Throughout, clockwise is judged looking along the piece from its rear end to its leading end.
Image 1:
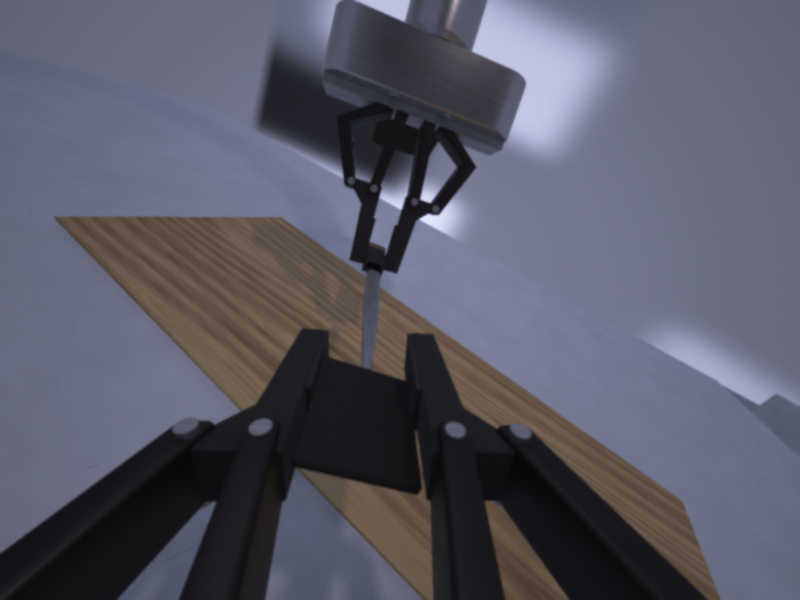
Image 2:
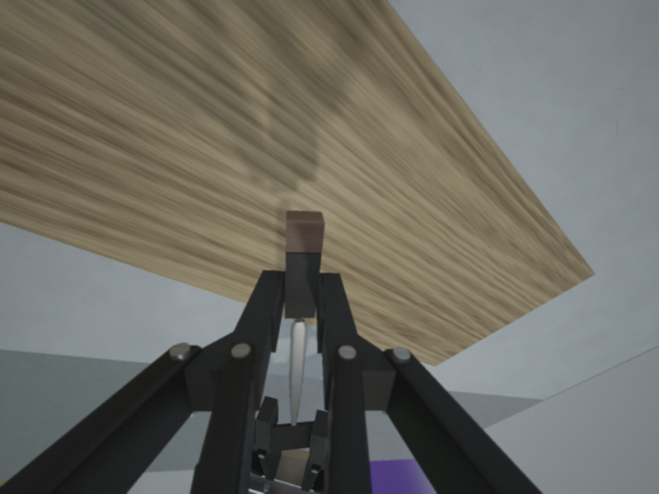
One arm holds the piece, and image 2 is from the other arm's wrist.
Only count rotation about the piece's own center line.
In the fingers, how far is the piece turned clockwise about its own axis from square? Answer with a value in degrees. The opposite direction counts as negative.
+18
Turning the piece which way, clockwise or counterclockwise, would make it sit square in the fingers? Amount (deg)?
18 degrees counterclockwise
